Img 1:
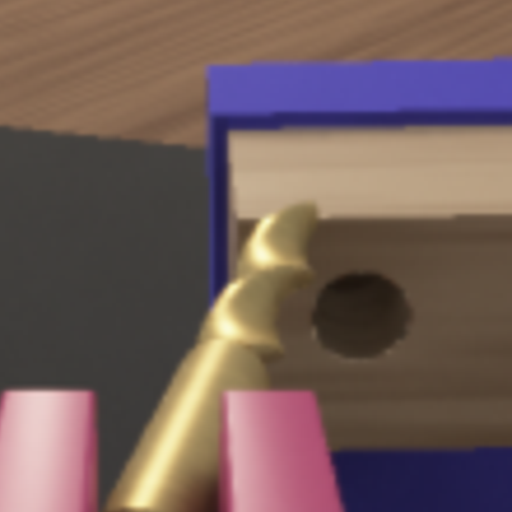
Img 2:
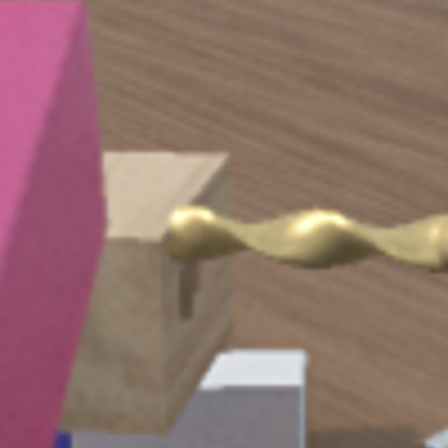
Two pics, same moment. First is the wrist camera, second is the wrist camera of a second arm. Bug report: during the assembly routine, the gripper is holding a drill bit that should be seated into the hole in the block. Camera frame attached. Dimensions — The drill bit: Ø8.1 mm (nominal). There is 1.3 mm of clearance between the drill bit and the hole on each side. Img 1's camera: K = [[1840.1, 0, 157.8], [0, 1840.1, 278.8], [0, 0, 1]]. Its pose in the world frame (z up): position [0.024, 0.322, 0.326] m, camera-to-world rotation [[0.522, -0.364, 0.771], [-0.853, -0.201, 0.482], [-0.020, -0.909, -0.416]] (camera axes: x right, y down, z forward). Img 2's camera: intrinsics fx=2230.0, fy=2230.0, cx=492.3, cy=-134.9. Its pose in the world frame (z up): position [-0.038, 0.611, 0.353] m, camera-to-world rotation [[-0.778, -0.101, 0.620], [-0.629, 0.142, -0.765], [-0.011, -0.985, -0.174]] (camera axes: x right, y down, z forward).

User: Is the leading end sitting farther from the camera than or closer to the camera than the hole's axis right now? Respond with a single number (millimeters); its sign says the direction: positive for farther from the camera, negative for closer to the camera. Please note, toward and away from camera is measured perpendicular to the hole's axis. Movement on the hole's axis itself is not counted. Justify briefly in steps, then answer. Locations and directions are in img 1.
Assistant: Img 1: leading end at (295, 231), hole at (360, 317)
Img 2: leading end at (176, 233), hole at (188, 286)
Let g be the gap along the axis, d the offset away from img 1's camera, and s the offset to the right in img 1
s ≈ -5.2 mm
In img 1 it looks -10.6 mm out along the axis: 0.45 g + 0.89 d + 0.03 s = -10.6
In img 2 it looks -2.2 mm out along the axis: 0.97 g + 0.14 d + 0.22 s = -2.2
Solving: g = 0.7 mm, d = -12.1 mm
Final answer: -12.1
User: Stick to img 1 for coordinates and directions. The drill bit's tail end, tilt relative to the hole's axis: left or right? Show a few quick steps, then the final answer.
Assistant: Leading end at (295, 231)
50 mm back along its center line: (205, 422)
If it were straight, that would be at (334, 467)
The difference has a component of 118.0 px left
At about 12.0 px/mm, that's 118.0 / 12.0 = 9.8 mm
Its tail end leans asin(9.8 / 50) = 11° that way, so its leading end points right
Final answer: left
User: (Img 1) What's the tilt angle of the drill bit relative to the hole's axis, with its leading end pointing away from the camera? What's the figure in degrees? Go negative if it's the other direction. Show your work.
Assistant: Leading end at (295, 231)
50 mm back along its center line: (205, 422)
If it were straight, that would be at (334, 467)
The difference has a component of 60.0 px closer to the camera
At about 10.48 px/mm, that's 60.0 / 10.48 = 5.7 mm
Its tail end leans asin(5.7 / 50) = 7° that way, so its leading end points farther from the camera
Final answer: 7
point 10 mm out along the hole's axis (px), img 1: (370, 358)
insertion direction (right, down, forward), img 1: [0.00, -0.42, 0.91]
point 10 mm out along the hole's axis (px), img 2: (256, 289)
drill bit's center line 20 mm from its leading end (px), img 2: (305, 238)
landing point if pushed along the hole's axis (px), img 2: (172, 233)
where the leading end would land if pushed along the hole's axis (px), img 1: (294, 229)
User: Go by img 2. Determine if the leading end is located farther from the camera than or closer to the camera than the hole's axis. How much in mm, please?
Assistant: 10.7 mm closer
